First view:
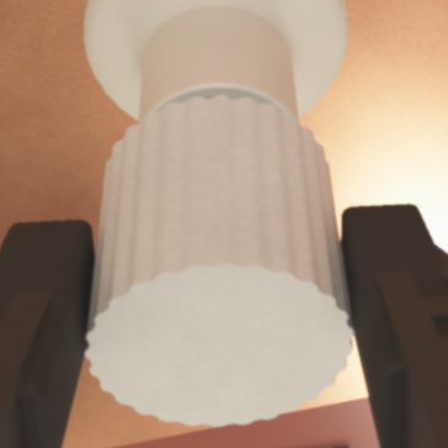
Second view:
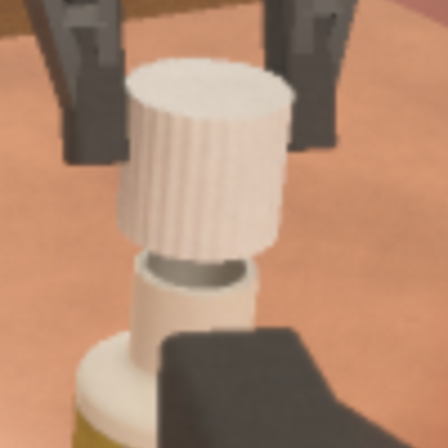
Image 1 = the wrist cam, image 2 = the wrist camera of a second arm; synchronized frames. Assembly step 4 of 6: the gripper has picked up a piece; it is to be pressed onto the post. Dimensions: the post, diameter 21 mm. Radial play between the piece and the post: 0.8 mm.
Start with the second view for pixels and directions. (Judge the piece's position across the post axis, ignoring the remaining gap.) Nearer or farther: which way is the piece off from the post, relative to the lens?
Farther
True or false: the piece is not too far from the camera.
False
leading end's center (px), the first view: (218, 182)
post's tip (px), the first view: (219, 149)
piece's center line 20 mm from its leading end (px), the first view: (220, 314)
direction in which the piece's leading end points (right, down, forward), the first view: [-0.08, -0.65, 0.76]
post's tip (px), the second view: (196, 265)
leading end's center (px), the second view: (196, 225)
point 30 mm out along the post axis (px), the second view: (210, 100)
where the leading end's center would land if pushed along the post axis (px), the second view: (193, 262)
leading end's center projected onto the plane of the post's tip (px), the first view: (218, 143)
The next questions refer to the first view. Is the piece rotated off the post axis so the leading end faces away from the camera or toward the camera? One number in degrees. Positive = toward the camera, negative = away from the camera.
0.0
